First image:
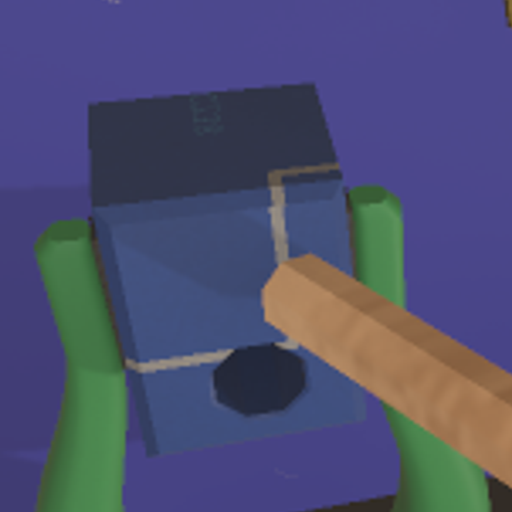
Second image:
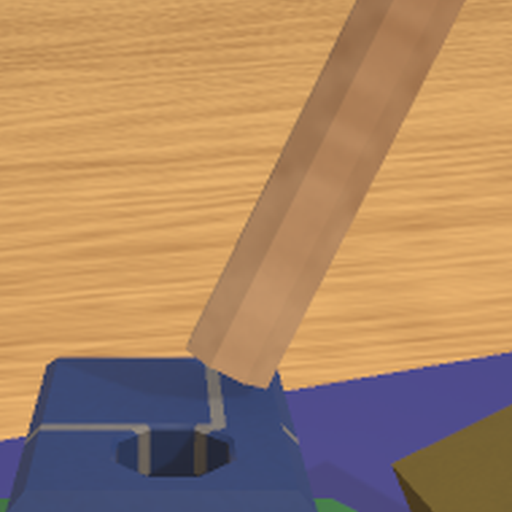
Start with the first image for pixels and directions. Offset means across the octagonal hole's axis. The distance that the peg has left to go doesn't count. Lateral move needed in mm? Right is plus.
-5.2 mm

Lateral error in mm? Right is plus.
5.2 mm

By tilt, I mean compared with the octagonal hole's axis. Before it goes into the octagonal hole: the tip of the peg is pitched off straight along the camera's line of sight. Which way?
Away from the lens

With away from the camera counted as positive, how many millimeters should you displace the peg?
11.5 mm

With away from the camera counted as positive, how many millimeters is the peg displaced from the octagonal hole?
-11.5 mm

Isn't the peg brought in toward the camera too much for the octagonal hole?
Yes

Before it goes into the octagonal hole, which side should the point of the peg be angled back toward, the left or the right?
It should be angled back toward the right.

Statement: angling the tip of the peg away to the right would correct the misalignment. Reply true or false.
true

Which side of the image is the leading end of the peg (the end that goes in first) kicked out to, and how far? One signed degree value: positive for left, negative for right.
26°
